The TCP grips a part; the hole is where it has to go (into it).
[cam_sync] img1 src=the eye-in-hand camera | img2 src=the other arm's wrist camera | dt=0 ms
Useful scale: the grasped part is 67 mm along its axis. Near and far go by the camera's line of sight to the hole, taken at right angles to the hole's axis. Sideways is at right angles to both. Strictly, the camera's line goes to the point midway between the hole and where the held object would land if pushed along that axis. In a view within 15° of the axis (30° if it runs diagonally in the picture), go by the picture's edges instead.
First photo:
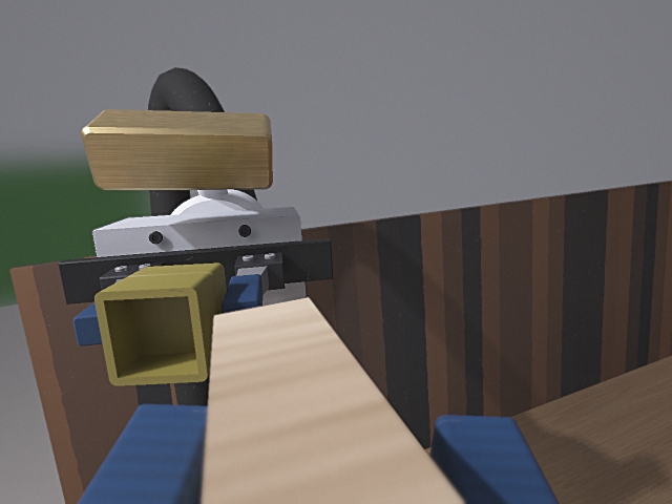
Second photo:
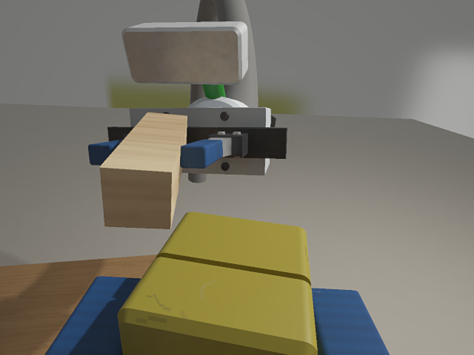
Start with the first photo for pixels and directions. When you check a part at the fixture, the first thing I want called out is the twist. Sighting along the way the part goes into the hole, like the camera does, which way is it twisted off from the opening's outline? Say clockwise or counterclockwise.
counterclockwise
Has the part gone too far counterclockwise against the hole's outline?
Yes
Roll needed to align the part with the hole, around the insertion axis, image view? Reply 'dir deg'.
cw 3
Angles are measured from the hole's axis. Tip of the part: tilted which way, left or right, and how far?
15° to the left
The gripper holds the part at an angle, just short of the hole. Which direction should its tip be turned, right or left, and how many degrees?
Right, 15 degrees
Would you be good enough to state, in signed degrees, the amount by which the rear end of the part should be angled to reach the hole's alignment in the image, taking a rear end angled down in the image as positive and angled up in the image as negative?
+2°
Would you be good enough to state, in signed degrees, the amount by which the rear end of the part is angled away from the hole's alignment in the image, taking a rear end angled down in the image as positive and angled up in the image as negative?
-2°
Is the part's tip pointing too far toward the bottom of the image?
Yes
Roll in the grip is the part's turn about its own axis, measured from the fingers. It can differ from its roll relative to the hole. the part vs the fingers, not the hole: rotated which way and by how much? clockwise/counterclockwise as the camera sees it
counterclockwise, 9°
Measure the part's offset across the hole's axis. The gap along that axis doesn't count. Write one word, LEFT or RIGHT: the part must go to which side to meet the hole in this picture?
LEFT
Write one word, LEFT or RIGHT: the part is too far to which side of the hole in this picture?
RIGHT
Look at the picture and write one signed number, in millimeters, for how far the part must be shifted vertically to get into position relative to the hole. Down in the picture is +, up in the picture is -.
+5 mm
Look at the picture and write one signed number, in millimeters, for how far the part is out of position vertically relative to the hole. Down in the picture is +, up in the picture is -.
-5 mm
